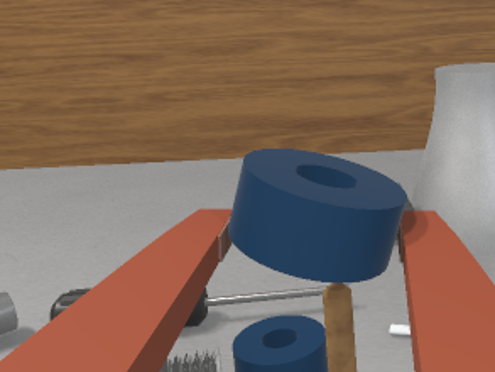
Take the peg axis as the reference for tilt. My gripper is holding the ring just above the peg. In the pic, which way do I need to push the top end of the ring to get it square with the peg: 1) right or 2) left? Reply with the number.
2
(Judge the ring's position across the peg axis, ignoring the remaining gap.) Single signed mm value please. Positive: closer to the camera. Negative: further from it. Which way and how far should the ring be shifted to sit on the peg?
-10.7
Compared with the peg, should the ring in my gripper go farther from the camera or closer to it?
It should go farther from the camera.
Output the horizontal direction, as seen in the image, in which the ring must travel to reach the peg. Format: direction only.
right
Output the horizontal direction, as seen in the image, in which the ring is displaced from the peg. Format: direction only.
left
